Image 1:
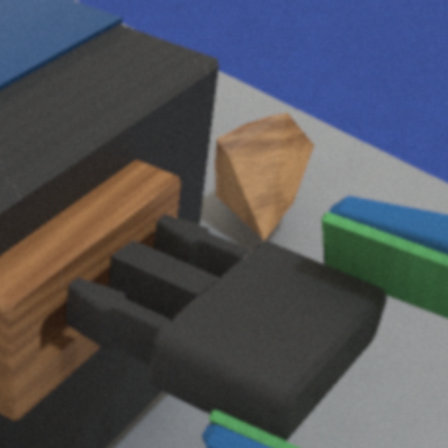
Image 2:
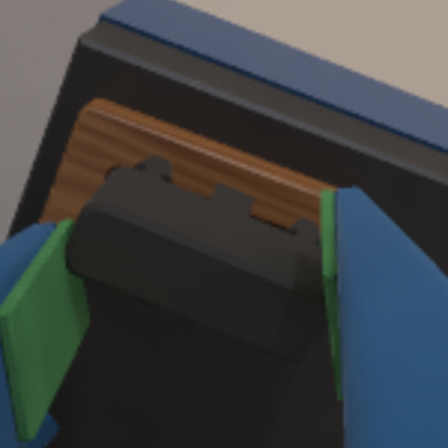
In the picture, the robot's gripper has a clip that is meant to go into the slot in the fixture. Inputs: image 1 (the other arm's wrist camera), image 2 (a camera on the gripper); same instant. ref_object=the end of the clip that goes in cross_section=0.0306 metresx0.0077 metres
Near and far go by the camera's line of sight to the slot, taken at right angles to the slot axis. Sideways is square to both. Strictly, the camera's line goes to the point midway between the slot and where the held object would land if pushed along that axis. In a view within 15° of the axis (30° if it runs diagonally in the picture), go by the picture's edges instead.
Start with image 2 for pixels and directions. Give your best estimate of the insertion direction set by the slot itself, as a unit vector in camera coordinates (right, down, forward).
[-0.08, -0.22, 0.97]
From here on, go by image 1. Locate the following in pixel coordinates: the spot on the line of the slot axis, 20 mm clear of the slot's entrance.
(206, 344)
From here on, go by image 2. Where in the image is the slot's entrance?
(198, 224)
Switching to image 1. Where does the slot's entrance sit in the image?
(100, 295)
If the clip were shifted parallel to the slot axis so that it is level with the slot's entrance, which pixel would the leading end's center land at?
(113, 265)
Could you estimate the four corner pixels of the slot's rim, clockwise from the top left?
(39, 322), (156, 228), (153, 273), (40, 368)
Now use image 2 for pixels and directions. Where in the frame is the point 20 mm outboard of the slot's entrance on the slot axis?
(182, 260)
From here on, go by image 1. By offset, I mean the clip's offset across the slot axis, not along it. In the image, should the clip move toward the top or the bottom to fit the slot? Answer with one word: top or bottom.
bottom
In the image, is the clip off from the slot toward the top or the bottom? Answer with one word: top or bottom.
top
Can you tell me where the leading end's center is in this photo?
(118, 267)
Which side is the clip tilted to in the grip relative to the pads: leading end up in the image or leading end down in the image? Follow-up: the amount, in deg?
Up, 2 degrees
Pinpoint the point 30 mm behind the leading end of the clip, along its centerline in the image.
(282, 341)
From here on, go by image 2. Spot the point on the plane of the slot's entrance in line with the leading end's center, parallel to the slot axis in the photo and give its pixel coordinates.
(227, 209)
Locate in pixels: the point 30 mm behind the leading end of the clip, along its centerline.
(205, 265)
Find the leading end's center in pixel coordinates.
(227, 210)
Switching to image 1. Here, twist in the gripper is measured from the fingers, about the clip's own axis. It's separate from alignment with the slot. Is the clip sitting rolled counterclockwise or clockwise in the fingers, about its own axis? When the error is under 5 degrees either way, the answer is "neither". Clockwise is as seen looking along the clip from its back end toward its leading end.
Clockwise
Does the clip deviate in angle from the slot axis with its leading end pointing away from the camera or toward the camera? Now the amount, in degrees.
0 degrees
